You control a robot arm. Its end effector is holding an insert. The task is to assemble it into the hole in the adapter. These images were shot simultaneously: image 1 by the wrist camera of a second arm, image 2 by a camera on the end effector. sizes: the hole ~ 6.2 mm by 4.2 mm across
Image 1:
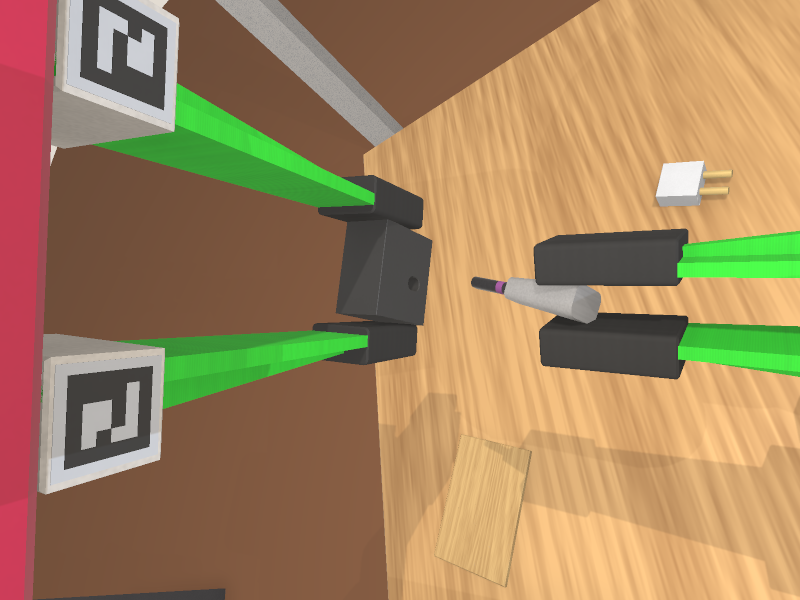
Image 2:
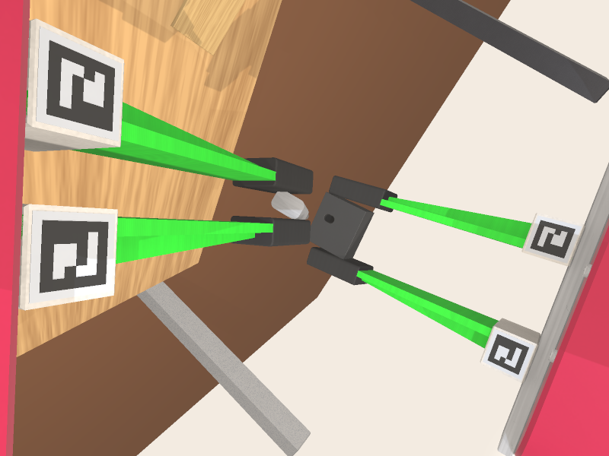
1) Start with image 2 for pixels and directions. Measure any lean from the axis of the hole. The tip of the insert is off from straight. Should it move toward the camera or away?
toward
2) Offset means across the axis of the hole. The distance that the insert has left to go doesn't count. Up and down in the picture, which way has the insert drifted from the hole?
Up
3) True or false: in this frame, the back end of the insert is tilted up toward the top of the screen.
True
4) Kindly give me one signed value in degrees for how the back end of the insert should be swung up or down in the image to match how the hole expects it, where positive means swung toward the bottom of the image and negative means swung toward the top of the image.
+6.1°
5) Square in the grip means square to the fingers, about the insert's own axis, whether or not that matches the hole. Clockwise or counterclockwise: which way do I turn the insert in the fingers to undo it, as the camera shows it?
counterclockwise
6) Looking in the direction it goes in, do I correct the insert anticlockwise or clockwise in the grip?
anticlockwise
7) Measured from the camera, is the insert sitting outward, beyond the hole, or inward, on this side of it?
Outward
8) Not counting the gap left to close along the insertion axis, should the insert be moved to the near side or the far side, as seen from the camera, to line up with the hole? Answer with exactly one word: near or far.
near
